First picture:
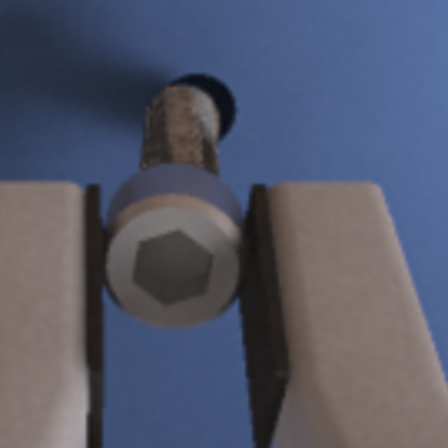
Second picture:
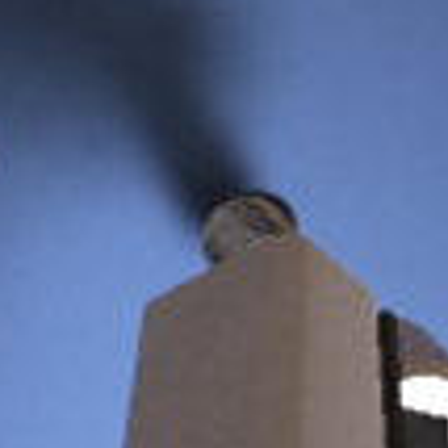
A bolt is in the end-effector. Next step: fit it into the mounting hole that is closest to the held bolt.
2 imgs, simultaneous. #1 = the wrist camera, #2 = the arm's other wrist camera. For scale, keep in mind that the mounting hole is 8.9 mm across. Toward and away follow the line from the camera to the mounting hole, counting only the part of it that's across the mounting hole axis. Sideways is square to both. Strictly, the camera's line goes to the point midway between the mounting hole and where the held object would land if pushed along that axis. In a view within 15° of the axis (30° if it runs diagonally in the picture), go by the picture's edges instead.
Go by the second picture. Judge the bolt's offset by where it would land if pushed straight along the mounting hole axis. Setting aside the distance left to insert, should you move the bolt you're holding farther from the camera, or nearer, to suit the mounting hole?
Farther

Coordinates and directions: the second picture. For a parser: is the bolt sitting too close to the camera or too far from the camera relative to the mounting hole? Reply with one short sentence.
It is too close to the camera.
